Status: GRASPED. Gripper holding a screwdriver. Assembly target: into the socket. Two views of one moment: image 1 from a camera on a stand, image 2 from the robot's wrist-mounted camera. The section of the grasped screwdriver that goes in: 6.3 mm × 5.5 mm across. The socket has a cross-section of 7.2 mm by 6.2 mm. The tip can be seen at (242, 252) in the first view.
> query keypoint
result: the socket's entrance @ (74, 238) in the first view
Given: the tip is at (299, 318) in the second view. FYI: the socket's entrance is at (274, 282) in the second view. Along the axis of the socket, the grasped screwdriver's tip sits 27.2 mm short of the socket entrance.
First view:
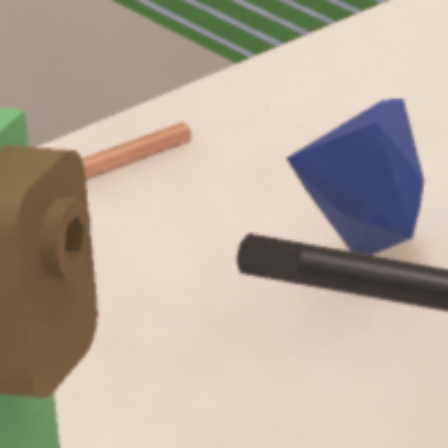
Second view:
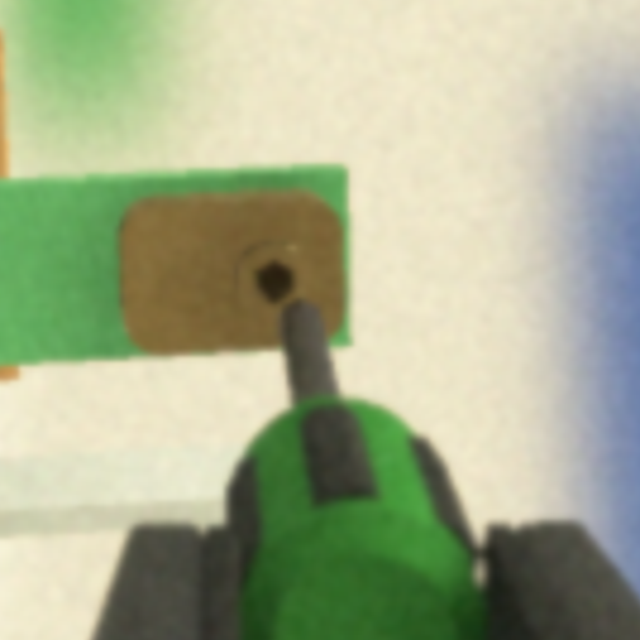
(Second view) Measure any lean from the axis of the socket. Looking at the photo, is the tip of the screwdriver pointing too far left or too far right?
It's pointing too far right.
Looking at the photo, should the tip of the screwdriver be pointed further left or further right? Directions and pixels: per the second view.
It should be pointed further left.
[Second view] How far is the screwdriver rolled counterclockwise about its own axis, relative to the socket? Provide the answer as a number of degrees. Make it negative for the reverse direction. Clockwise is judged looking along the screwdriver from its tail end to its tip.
-1.9
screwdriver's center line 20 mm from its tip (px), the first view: (367, 275)
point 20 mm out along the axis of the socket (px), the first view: (197, 249)
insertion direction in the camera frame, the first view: [-0.98, -0.06, 0.17]
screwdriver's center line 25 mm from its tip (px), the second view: (307, 358)
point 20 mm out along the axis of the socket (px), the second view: (292, 308)
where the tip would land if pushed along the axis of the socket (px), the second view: (274, 282)
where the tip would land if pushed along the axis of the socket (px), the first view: (74, 238)
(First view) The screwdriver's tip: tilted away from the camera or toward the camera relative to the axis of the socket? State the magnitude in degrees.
2.5° toward
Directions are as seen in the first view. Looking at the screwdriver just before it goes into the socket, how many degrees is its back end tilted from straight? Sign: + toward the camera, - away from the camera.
-2.5°
